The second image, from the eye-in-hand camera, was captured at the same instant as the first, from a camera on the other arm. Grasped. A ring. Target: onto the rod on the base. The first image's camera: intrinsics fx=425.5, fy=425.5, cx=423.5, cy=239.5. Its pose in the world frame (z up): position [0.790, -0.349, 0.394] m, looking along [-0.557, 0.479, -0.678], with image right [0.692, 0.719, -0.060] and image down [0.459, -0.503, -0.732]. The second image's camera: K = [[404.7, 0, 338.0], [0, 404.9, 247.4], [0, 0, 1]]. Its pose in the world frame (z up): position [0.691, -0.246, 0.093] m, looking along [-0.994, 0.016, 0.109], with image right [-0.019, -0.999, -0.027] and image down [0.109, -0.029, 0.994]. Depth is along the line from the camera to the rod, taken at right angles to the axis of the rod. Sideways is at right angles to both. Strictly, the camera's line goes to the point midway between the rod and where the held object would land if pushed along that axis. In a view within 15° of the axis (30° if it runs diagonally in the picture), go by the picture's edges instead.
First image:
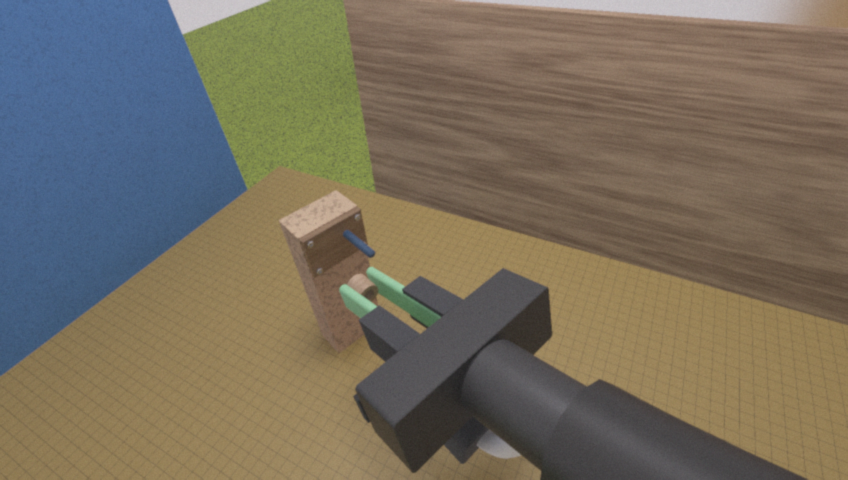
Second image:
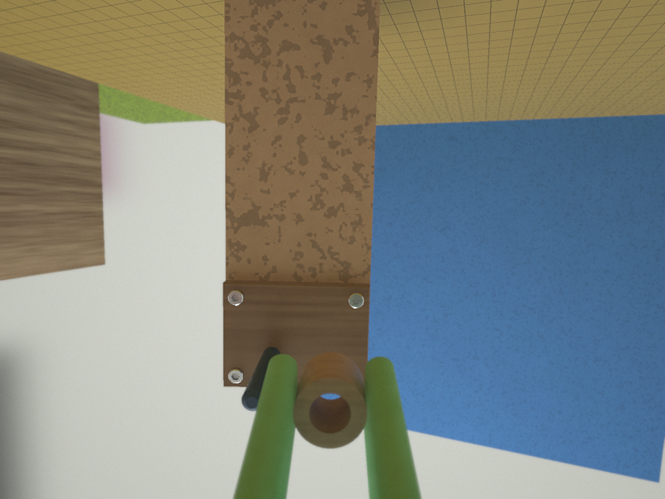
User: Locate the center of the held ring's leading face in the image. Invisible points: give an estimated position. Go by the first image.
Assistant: (355, 283)
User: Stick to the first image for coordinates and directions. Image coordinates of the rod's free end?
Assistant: (373, 255)
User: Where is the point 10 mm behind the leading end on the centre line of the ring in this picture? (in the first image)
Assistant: (363, 290)
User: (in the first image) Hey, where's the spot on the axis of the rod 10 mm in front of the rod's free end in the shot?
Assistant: (380, 261)
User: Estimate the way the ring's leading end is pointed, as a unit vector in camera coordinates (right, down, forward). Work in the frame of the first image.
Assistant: [-0.67, -0.47, 0.57]
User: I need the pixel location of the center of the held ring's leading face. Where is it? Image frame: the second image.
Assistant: (330, 382)
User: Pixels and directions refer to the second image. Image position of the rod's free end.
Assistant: (251, 402)
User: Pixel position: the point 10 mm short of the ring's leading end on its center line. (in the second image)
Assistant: (330, 399)
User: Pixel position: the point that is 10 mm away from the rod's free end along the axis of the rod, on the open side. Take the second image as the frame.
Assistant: (244, 420)
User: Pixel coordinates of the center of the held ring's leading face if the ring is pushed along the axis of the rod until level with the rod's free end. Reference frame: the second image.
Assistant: (331, 373)
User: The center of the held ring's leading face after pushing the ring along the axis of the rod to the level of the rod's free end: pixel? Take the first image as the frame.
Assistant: (351, 279)
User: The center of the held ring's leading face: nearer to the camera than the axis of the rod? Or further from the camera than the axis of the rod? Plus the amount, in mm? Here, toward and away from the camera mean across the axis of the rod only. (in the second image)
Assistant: 14.6 mm nearer
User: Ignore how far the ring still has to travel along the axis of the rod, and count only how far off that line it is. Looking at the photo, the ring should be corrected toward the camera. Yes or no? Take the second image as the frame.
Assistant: No
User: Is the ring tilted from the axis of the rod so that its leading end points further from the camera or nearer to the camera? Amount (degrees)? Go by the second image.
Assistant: 0 degrees
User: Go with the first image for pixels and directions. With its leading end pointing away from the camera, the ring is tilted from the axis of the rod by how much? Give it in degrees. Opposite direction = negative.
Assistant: 0
